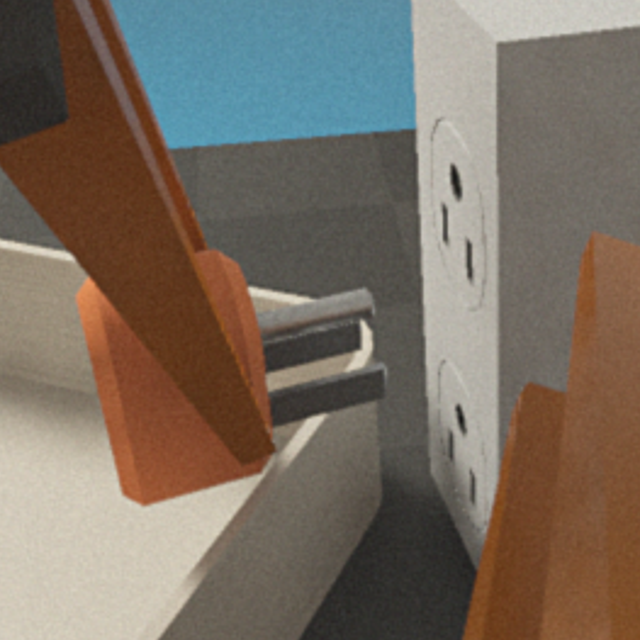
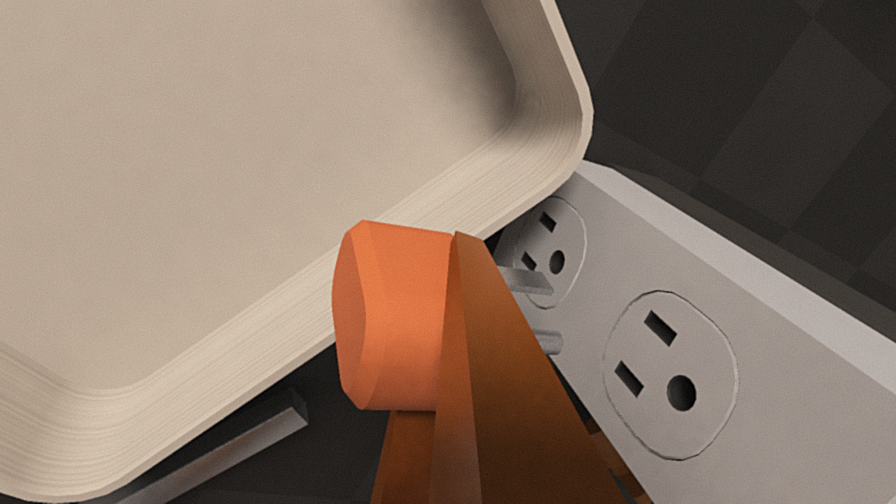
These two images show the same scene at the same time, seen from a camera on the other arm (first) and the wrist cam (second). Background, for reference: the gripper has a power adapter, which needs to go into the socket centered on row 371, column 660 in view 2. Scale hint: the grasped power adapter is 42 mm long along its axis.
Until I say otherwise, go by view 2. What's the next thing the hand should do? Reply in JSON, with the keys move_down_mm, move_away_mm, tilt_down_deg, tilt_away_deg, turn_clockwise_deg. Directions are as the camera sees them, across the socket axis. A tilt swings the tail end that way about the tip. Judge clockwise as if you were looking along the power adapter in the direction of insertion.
{"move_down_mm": 6.5, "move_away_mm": -15.8, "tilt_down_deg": -2, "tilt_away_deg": -2, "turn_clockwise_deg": -5}
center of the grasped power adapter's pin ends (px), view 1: (372, 331)
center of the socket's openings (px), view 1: (456, 215)
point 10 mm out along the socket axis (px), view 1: (396, 225)
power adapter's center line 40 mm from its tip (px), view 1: (111, 395)
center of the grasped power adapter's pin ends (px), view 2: (545, 323)
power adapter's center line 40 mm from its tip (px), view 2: (355, 305)
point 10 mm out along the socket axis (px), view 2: (620, 366)
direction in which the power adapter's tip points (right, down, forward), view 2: [0.92, 0.13, 0.37]
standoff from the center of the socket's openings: 16 mm
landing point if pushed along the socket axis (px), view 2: (604, 331)
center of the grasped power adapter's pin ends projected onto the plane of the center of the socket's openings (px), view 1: (464, 312)
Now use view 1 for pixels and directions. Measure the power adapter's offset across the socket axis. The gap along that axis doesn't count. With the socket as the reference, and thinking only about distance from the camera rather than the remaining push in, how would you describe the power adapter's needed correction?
Closer to the camera
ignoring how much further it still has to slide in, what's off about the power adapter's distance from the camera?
it's too far
